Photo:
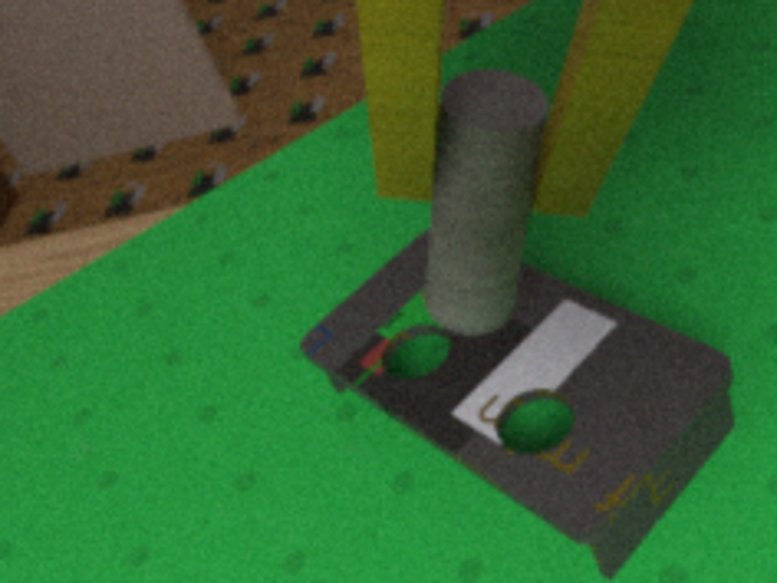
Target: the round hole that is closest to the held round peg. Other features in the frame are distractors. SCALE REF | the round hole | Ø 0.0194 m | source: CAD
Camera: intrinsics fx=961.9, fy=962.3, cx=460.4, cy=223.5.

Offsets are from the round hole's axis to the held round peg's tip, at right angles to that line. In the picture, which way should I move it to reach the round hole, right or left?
right
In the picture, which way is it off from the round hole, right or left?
left
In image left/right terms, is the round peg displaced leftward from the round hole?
Yes
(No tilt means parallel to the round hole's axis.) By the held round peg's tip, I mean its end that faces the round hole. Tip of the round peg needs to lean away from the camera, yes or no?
No
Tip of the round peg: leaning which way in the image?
Left
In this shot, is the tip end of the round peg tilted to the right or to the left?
It's tilted to the left.
